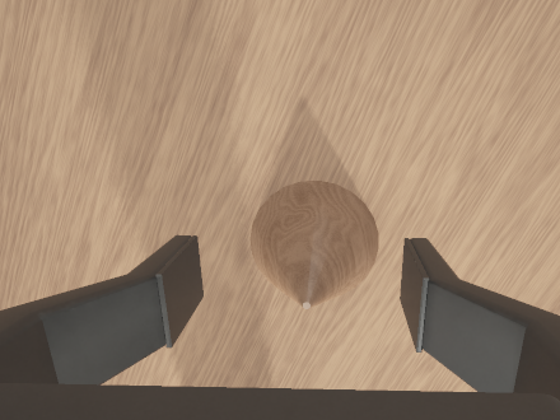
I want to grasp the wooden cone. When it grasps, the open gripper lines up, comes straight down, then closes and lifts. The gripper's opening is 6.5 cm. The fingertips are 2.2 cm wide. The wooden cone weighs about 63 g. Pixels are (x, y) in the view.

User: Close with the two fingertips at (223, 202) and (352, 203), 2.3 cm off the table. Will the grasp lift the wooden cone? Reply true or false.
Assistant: false
